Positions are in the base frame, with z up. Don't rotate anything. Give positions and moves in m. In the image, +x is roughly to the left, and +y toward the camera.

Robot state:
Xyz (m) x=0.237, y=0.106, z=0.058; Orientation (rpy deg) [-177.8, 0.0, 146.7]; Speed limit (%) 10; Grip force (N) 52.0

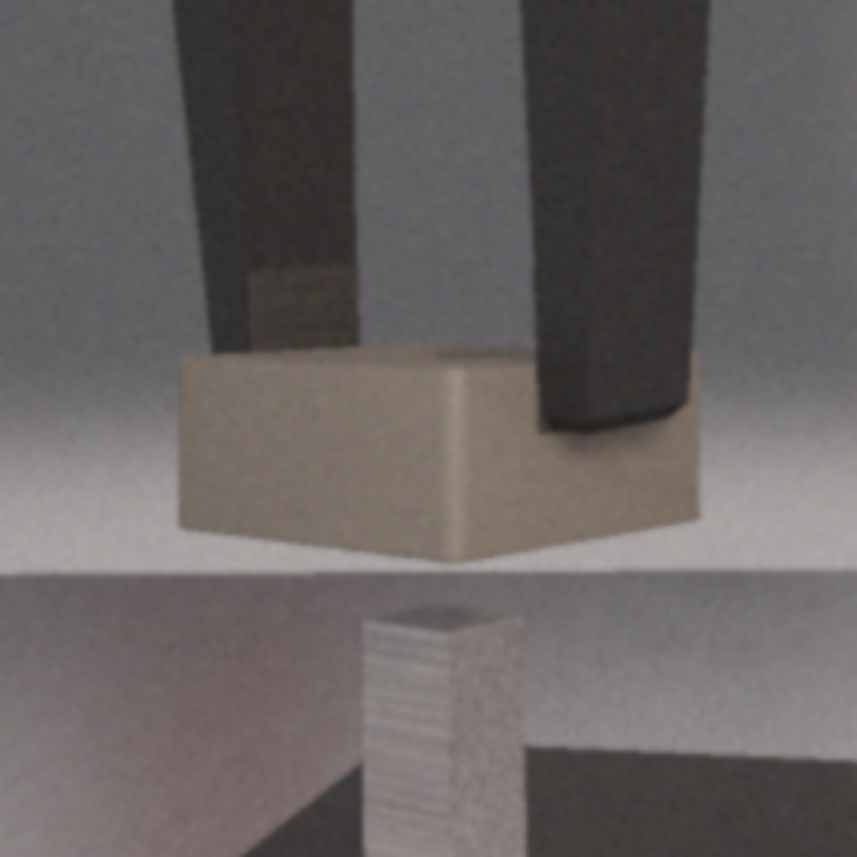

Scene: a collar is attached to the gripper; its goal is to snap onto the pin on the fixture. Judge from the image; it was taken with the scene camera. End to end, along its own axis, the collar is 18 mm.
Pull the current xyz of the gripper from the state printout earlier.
x=0.237, y=0.106, z=0.058
